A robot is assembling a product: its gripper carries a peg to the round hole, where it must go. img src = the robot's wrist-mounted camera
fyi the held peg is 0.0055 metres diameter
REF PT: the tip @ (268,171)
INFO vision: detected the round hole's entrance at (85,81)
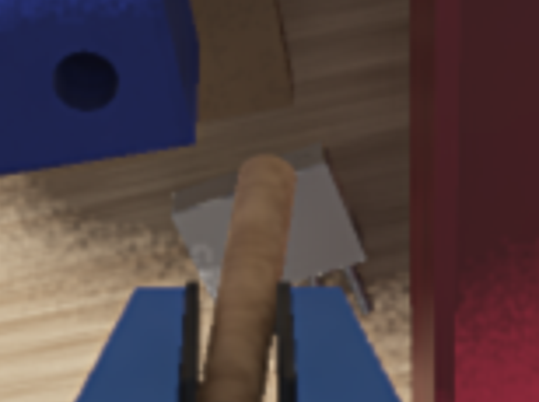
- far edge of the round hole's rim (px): (84,111)
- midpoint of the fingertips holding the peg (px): (238,320)
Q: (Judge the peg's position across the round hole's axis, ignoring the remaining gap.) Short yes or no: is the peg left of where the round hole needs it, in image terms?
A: No
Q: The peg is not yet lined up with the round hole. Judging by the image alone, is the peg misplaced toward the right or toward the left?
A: Toward the right
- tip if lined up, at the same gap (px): (71,157)
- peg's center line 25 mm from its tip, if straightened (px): (273,320)
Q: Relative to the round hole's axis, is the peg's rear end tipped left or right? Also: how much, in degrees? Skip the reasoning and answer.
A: left, 6 degrees
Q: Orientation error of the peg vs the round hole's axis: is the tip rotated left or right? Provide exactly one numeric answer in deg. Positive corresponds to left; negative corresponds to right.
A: -6
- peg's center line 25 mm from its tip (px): (236,368)
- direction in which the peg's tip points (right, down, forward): [0.13, -0.69, 0.72]
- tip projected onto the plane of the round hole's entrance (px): (266,94)
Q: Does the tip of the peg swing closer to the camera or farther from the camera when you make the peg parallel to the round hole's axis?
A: farther
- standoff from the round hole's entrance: 16 mm
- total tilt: 15 degrees
